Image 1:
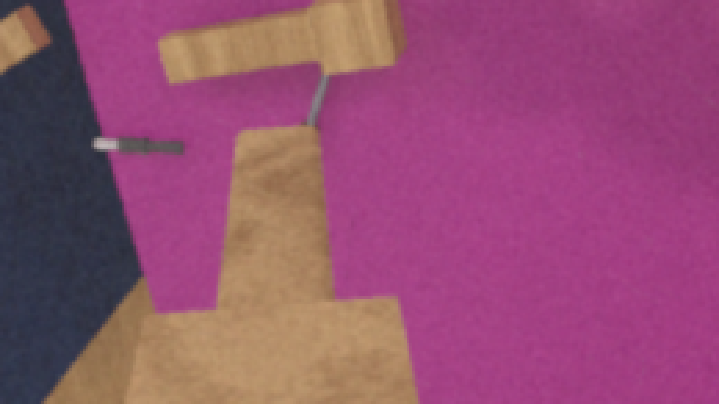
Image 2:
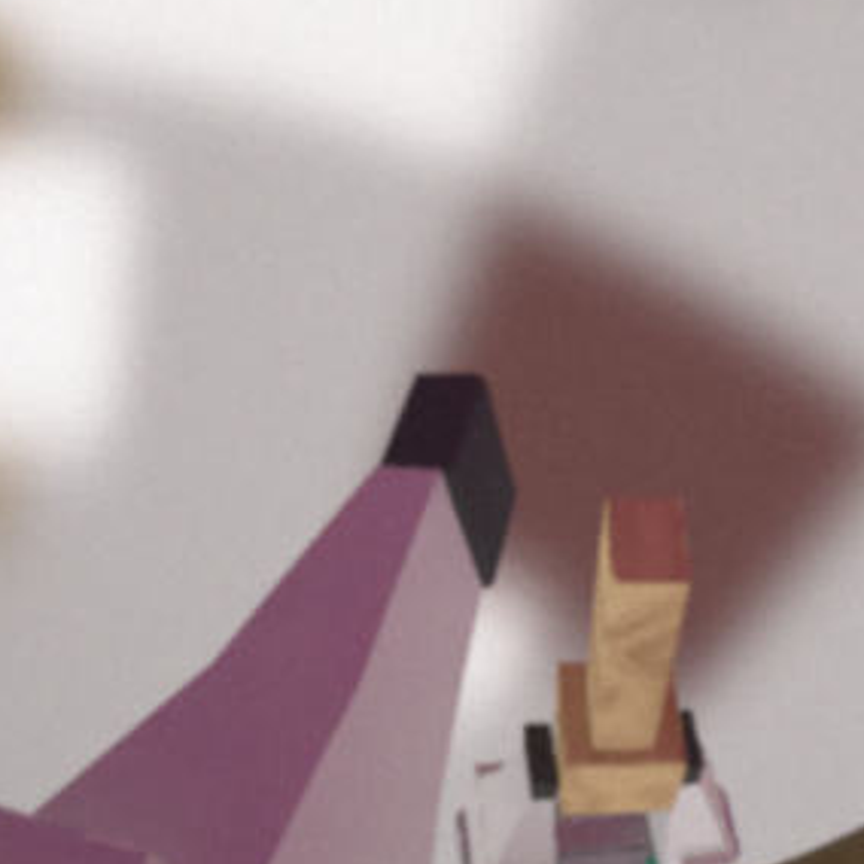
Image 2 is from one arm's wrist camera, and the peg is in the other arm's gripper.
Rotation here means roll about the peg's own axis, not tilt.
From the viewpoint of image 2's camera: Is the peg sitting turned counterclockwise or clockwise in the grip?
clockwise
